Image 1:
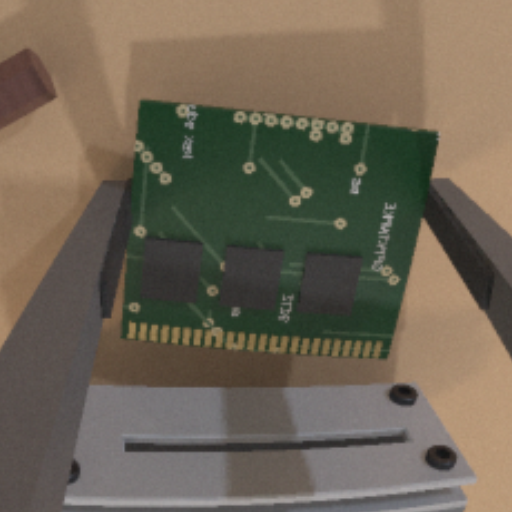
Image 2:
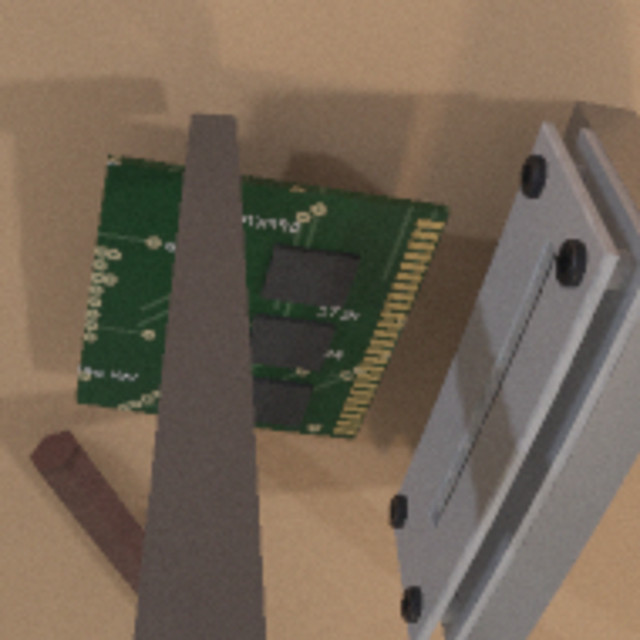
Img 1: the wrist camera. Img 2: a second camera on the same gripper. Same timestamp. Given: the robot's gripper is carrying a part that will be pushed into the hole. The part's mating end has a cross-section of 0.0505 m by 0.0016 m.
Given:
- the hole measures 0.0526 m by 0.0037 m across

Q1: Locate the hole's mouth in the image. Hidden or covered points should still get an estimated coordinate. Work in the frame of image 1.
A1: (273, 442)

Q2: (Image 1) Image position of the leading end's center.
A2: (256, 349)

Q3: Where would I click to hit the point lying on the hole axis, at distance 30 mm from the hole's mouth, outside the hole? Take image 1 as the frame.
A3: (303, 300)

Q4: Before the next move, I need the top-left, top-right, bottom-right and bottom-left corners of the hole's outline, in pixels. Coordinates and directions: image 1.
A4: (123, 435), (403, 428), (410, 440), (124, 449)

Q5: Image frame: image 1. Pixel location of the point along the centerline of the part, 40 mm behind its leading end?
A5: (289, 147)

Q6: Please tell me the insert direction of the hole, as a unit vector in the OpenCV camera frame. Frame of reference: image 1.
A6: [-0.12, 0.96, 0.27]

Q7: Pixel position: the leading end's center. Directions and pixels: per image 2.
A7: (398, 335)

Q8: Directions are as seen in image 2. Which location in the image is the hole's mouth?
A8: (486, 400)

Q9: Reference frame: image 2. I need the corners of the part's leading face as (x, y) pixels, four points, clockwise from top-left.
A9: (448, 208), (449, 216), (356, 437), (355, 429)

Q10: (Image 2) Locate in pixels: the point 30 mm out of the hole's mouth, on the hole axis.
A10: (274, 375)

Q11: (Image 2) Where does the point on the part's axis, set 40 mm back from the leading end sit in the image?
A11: (127, 297)

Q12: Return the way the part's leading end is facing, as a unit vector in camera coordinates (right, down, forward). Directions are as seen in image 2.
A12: [0.99, 0.16, 0.07]

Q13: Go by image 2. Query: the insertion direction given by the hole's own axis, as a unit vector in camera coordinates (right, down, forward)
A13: [0.98, 0.17, 0.07]

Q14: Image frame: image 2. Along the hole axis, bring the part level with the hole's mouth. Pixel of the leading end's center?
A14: (465, 343)

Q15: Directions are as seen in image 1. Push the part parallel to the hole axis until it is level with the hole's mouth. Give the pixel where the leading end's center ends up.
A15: (248, 394)

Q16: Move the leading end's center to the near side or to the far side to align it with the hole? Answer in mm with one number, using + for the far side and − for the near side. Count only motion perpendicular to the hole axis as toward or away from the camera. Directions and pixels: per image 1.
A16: -13.1

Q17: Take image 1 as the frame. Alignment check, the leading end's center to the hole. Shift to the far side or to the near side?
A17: near side

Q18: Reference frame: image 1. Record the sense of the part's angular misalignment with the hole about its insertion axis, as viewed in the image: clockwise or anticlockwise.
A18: clockwise

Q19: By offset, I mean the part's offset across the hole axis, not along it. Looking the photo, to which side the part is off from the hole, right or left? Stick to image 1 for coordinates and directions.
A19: Left

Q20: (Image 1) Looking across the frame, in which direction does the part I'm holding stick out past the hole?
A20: To the left.
